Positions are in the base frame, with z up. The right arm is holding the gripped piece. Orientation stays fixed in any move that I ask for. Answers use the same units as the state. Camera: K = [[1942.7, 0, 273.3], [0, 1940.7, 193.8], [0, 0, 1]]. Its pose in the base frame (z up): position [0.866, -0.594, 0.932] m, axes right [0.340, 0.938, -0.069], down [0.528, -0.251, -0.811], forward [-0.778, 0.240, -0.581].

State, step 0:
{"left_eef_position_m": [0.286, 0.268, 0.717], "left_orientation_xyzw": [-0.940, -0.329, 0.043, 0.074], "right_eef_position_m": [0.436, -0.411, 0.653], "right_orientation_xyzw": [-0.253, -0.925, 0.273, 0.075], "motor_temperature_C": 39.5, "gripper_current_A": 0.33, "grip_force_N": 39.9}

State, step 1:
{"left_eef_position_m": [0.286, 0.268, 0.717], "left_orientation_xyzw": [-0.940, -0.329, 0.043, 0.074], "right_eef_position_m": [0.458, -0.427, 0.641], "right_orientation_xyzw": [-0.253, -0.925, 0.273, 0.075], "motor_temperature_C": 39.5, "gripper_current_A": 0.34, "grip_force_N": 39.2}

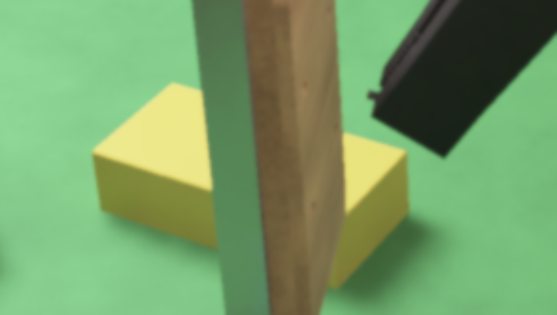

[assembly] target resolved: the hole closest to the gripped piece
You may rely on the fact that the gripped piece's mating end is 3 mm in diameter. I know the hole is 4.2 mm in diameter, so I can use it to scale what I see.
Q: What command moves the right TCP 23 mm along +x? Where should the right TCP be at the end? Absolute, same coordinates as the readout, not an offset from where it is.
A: [0.481, -0.427, 0.641]
